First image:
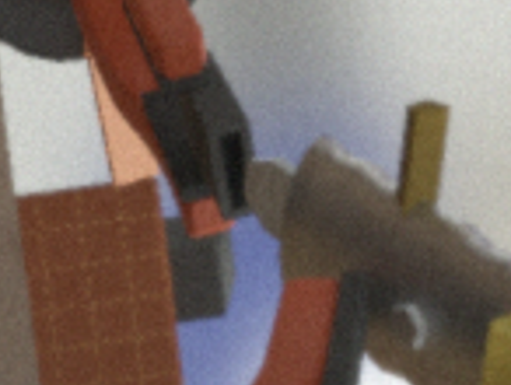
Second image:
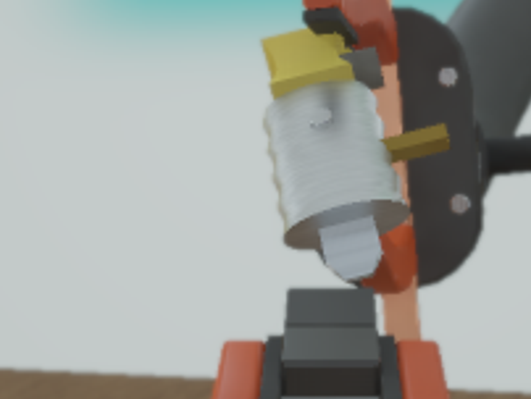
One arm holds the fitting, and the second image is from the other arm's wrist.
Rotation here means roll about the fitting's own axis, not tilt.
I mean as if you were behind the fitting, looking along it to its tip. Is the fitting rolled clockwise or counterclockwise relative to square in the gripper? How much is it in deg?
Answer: 12.9 degrees clockwise

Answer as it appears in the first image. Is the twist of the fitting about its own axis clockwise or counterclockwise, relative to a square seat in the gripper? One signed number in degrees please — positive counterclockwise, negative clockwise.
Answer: -12.9

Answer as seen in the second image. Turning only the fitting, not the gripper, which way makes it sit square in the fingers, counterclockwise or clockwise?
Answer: Clockwise
